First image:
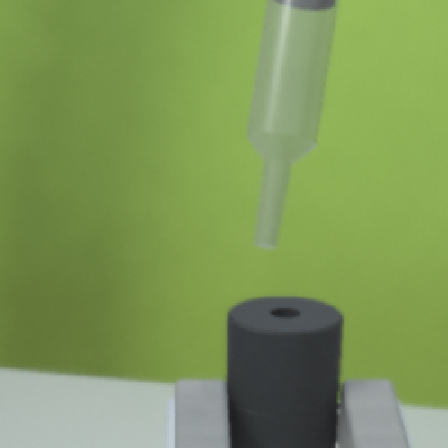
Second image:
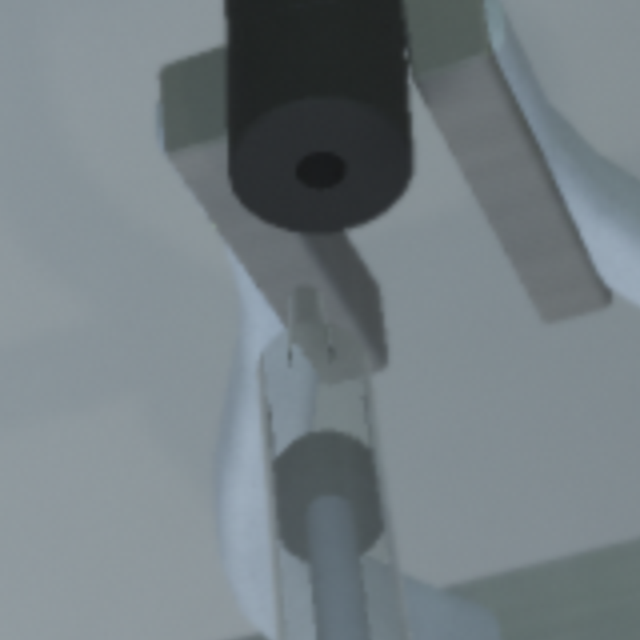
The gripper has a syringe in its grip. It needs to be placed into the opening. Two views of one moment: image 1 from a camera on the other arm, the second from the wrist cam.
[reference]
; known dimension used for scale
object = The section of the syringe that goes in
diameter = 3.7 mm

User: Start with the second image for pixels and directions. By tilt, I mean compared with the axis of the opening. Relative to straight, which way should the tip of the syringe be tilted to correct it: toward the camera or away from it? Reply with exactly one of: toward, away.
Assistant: toward
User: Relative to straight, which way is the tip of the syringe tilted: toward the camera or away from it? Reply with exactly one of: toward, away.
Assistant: away
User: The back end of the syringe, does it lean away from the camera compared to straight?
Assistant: No
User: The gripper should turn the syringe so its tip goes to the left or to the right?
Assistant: So the tip goes to the right.
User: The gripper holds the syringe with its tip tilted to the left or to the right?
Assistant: The tip is tilted to the left.
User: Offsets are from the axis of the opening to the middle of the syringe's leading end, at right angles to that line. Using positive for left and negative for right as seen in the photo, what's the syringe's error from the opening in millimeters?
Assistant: +2 mm
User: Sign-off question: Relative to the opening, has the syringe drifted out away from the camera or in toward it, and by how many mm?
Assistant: Out away from the camera, 5 mm
